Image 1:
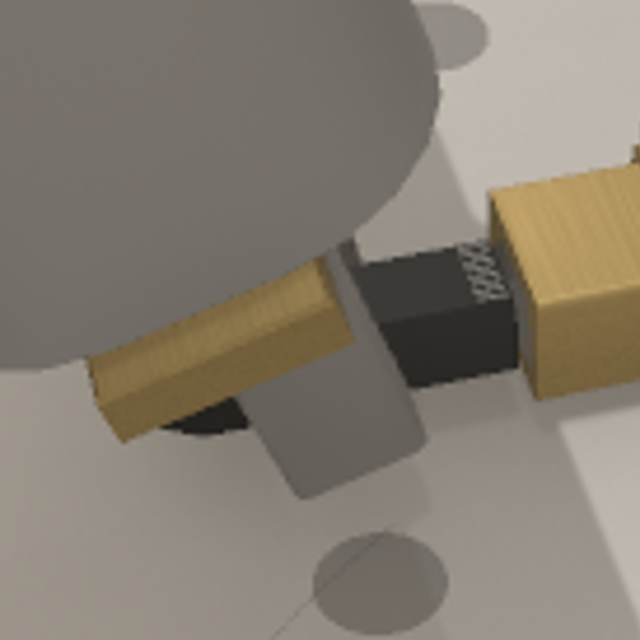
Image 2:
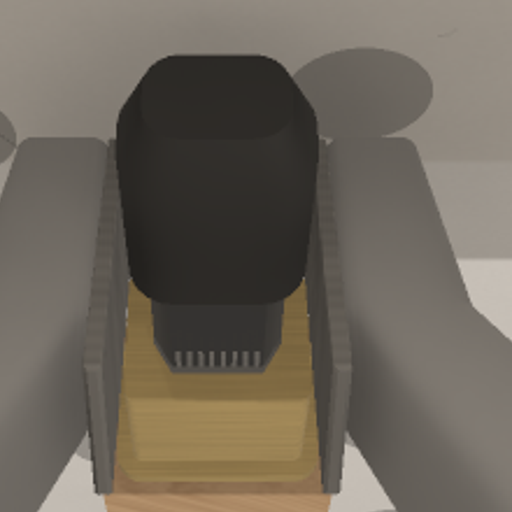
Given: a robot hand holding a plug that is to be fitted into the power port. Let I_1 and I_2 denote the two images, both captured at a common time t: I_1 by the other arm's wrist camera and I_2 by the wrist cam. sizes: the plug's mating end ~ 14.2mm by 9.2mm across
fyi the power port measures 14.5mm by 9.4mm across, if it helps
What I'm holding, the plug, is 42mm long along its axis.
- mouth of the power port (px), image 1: (512, 295)
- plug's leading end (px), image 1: (502, 297)
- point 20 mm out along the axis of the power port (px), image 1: (341, 329)
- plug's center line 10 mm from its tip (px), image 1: (416, 314)
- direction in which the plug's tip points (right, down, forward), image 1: [0.96, -0.20, 0.21]
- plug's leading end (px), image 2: (217, 330)
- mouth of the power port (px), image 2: (217, 335)
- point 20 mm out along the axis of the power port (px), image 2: (217, 243)
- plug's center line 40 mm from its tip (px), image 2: (217, 113)
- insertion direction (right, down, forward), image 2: [-0.01, 0.56, 0.83]
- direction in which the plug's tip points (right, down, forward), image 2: [0.00, 0.56, 0.83]
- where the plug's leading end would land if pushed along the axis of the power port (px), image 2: (217, 335)
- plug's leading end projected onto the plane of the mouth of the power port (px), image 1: (512, 295)
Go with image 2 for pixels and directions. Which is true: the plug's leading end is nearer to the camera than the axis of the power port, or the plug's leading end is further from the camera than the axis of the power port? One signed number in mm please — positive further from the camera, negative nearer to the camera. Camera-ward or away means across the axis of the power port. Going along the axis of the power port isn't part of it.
0.0
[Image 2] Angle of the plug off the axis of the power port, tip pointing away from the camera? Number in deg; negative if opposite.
0
